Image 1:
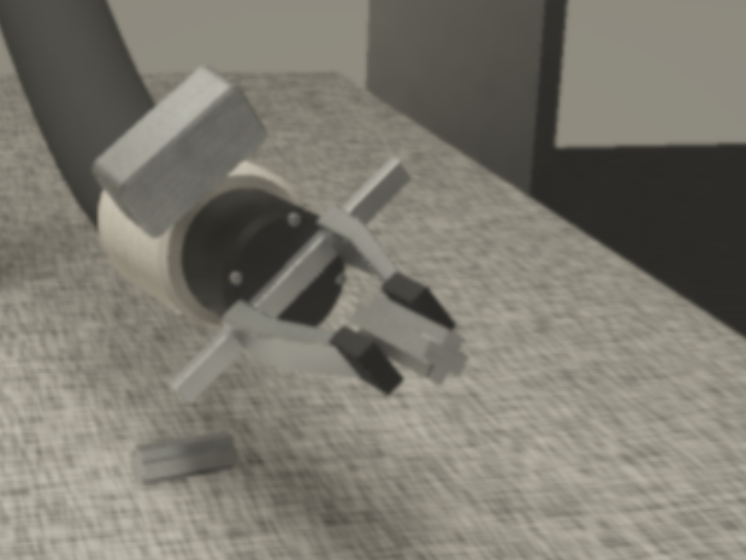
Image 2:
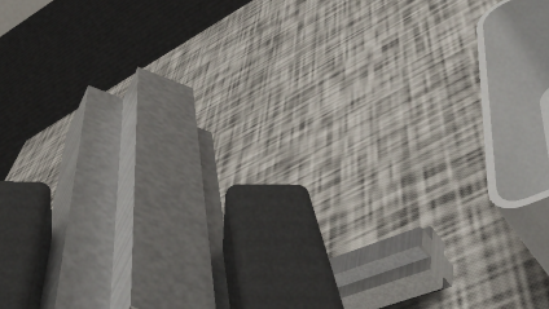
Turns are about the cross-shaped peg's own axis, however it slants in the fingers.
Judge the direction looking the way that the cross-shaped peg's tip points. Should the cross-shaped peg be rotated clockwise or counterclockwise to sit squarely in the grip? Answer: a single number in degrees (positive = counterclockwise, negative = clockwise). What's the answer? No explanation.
22
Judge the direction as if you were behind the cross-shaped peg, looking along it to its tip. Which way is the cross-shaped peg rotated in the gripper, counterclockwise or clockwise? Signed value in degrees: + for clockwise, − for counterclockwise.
22
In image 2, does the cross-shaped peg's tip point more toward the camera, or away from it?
away
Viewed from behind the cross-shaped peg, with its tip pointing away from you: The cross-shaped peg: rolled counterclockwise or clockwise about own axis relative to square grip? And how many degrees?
22 degrees clockwise
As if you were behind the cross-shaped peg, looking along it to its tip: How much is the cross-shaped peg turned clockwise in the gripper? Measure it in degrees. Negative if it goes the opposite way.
22
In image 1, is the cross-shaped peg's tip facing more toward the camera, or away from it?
toward
